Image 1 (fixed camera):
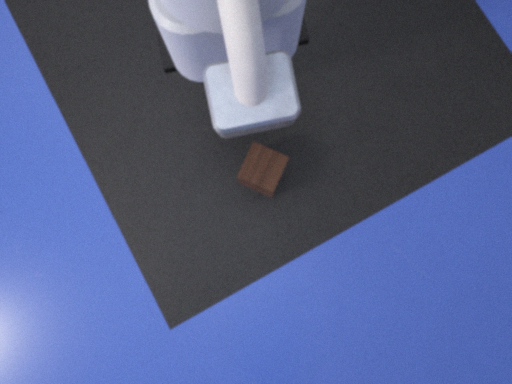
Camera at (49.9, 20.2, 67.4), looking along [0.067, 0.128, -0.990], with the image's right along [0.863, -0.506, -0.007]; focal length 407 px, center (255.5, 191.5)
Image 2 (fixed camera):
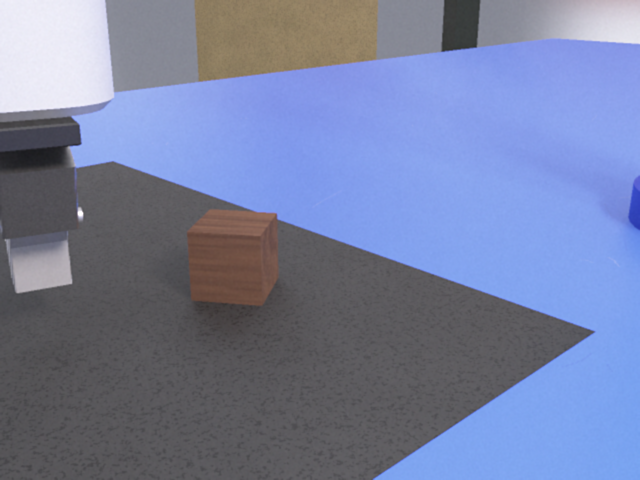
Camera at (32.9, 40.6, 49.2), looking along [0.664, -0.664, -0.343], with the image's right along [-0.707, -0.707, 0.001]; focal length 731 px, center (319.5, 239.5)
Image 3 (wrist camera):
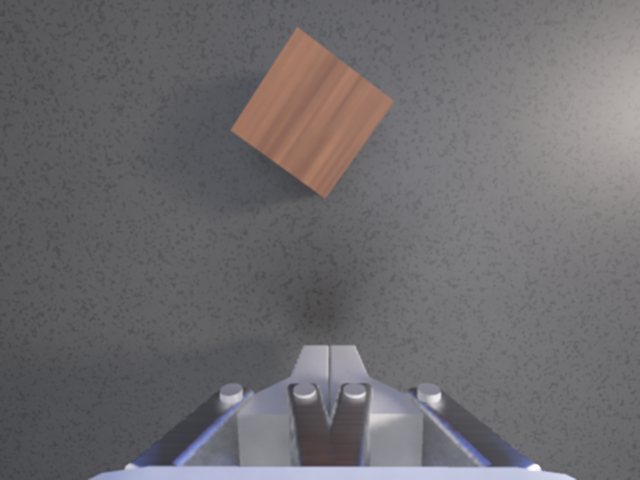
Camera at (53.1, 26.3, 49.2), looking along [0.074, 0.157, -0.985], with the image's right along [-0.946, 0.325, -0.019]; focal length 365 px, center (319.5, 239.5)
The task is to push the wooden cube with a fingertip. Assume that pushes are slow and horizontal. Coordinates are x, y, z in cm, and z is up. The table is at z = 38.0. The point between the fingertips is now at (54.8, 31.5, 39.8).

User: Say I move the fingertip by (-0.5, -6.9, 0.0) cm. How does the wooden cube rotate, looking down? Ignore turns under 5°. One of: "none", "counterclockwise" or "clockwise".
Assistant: clockwise
